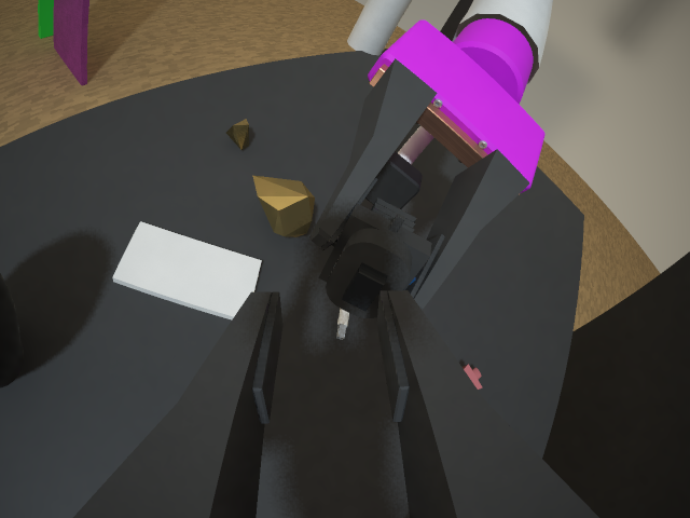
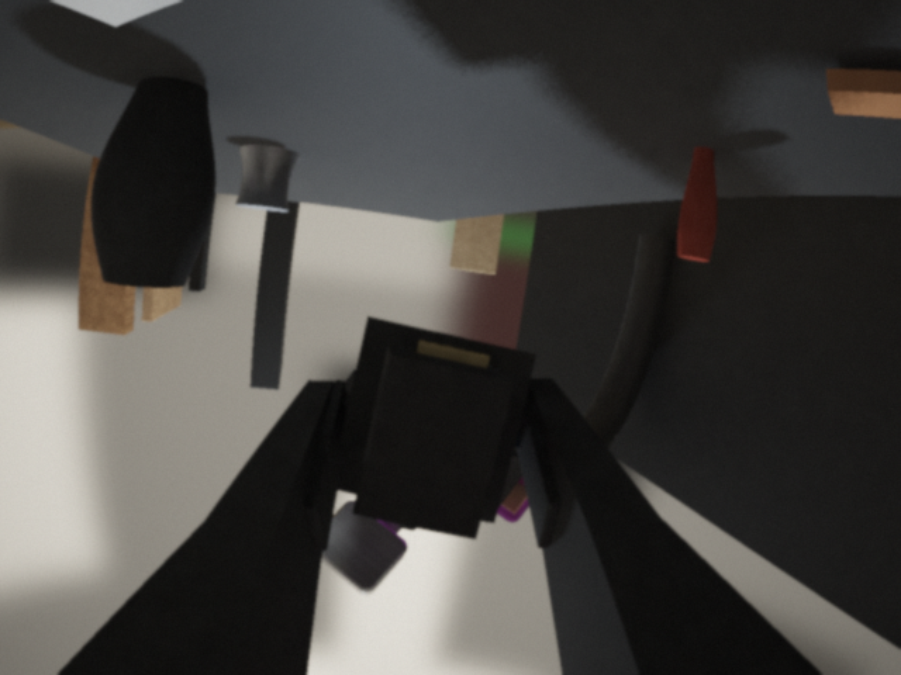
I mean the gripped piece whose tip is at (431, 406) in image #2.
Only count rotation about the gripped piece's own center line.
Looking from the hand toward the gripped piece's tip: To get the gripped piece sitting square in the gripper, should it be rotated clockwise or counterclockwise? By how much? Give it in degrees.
counterclockwise, 13°
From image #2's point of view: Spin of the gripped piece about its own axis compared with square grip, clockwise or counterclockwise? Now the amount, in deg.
clockwise, 13°
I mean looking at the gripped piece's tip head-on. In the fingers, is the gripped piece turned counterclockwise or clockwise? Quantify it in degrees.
counterclockwise, 13°
